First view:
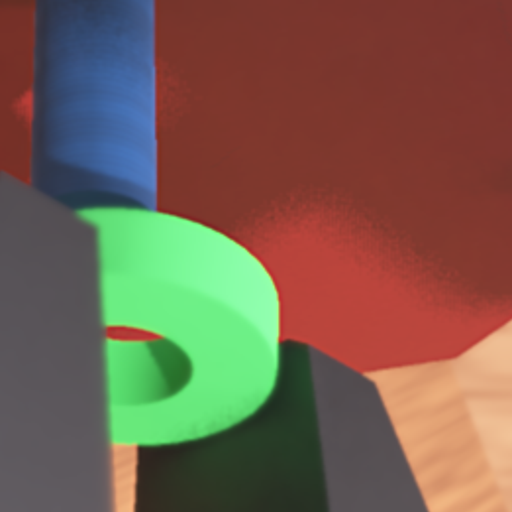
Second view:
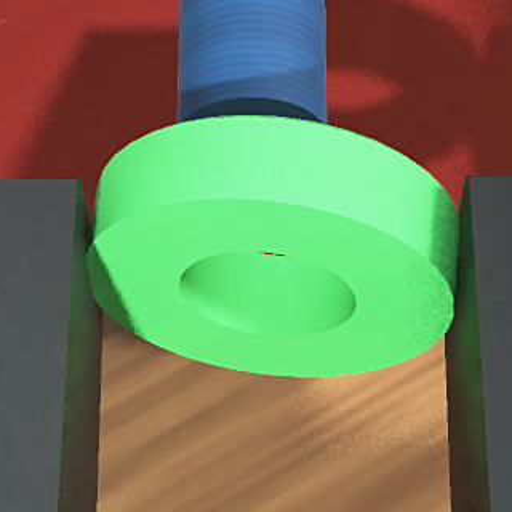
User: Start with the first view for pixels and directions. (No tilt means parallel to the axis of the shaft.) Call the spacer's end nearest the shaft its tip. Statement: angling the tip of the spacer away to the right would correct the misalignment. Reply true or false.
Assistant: false
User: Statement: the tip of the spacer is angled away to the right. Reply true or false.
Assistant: true
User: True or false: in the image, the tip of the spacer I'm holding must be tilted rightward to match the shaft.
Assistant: False
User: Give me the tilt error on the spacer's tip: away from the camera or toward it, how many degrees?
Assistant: Away from the camera, 5.2°
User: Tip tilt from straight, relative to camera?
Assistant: 5.2° away from the camera.
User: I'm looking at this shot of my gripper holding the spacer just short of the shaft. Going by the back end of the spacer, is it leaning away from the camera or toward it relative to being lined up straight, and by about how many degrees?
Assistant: Toward the camera, 5.2°
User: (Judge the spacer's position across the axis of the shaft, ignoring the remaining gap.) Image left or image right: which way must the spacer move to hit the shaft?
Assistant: Image left
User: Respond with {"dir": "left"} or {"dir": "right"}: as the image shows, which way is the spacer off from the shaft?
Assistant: {"dir": "right"}
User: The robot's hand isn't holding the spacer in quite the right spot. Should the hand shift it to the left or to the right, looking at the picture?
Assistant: It should shift it to the left.
